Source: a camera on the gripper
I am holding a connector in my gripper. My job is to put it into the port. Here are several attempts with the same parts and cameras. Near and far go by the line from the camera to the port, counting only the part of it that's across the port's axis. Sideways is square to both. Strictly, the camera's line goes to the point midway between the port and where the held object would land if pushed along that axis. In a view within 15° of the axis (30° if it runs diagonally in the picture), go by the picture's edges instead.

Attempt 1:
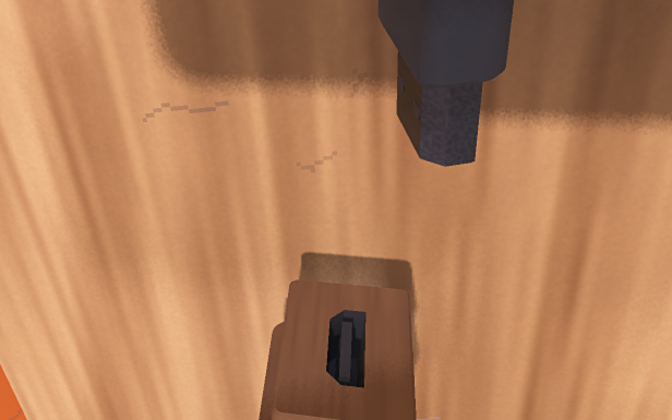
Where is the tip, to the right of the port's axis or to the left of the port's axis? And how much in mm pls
Right, 4.8 mm
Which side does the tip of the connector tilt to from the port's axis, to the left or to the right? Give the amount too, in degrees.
Right, 8°
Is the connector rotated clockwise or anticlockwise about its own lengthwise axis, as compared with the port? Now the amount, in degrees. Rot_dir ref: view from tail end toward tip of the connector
Anticlockwise, 11°
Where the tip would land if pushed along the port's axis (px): [384, 350]
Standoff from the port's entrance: 30.4 mm

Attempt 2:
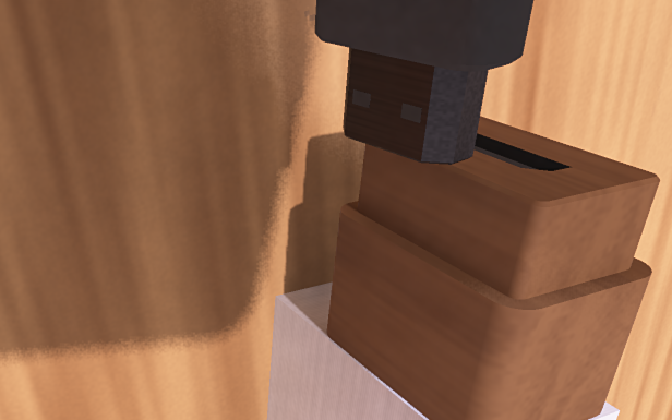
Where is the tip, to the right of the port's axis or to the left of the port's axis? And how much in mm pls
Left, 10.1 mm
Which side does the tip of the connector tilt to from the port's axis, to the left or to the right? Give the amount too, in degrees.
Right, 1°
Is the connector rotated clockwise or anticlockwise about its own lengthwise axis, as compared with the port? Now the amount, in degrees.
Anticlockwise, 8°
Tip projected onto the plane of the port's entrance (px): [392, 175]
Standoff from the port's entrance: 3.1 mm

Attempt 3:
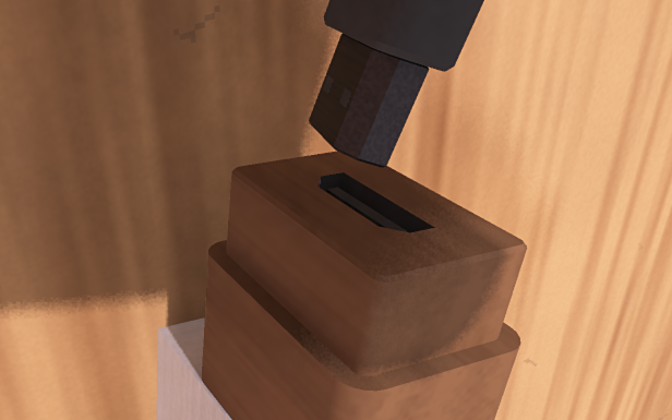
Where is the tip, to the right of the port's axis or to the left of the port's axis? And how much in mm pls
Left, 3.3 mm
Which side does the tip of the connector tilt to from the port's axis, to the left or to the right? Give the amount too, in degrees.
Left, 13°
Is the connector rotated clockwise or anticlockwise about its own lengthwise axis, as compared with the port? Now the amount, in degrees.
Clockwise, 22°
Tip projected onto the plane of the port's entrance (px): [332, 193]
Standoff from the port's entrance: 5.3 mm

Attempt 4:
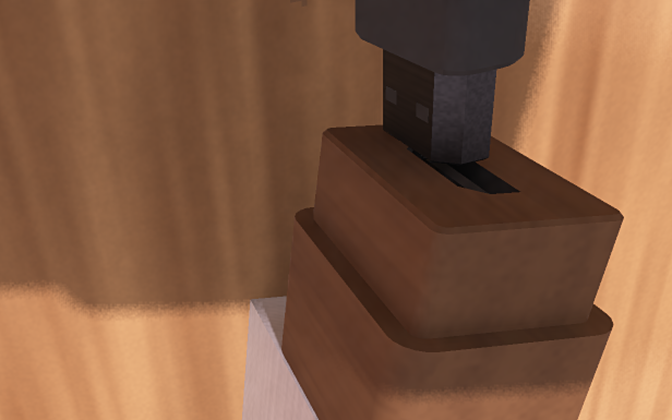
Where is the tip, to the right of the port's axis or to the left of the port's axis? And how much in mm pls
Left, 2.9 mm
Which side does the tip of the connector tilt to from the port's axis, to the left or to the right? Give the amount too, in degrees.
Right, 8°
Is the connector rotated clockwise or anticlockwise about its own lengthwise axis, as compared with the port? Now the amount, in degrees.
Anticlockwise, 2°
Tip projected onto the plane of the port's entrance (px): [425, 146]
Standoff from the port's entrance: 0.5 mm
